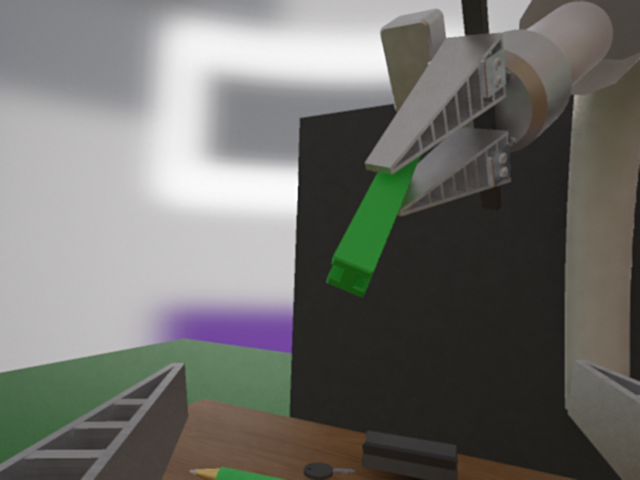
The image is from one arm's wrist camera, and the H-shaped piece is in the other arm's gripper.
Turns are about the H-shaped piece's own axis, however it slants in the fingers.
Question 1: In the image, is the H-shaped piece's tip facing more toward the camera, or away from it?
Toward
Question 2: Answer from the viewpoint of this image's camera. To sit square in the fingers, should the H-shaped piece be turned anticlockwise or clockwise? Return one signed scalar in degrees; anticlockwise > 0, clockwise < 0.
28.0
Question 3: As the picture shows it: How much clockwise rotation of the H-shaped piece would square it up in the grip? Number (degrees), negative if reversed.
-28.0
